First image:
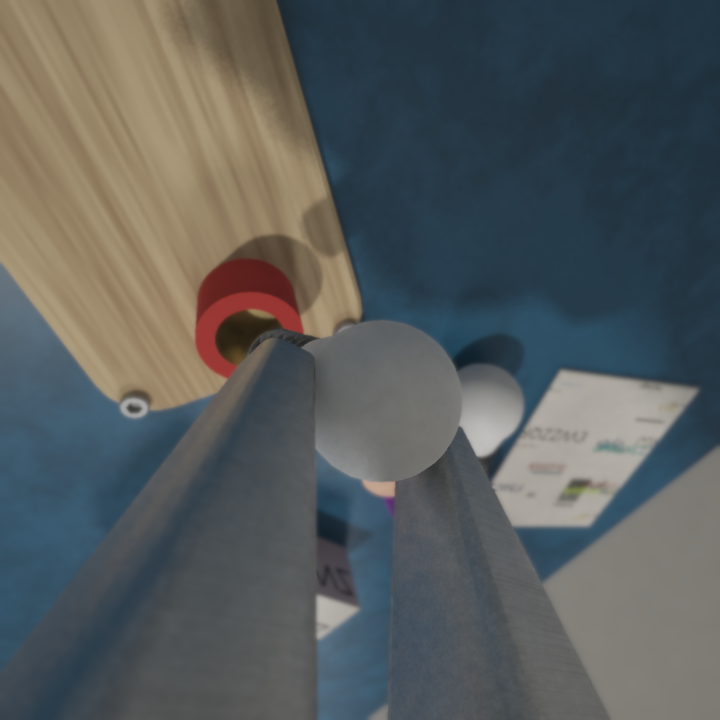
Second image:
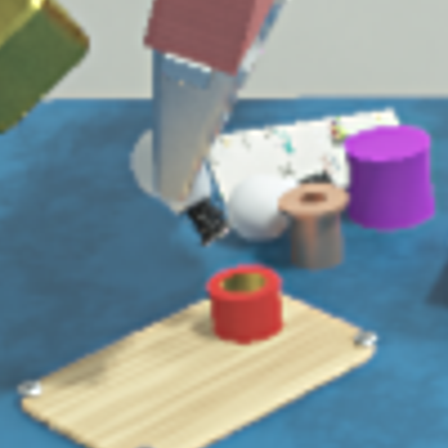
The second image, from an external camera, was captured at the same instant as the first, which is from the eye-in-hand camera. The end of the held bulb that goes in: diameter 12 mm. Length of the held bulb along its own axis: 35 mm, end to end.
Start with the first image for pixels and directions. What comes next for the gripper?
Tilt the held bulb's rear end 30° left and 19° farther from the camera, pivoting on its leading end. Move the held bulb 4 mm left and 5 mm farther from the camera. Then guide it straight in.
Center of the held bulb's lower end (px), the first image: (274, 362)
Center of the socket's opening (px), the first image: (250, 339)
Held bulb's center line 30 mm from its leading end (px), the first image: (408, 410)
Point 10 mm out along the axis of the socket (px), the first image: (253, 370)
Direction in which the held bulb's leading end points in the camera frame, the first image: [-0.67, -0.19, 0.72]
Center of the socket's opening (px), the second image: (243, 283)
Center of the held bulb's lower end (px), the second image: (218, 237)
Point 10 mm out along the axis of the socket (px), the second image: (240, 252)
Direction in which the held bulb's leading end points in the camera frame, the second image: [0.54, 0.83, 0.15]
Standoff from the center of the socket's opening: 15 mm
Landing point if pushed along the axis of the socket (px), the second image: (223, 282)
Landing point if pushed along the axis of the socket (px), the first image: (267, 317)
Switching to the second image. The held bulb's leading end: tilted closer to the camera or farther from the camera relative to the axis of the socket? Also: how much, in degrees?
Closer, 23°
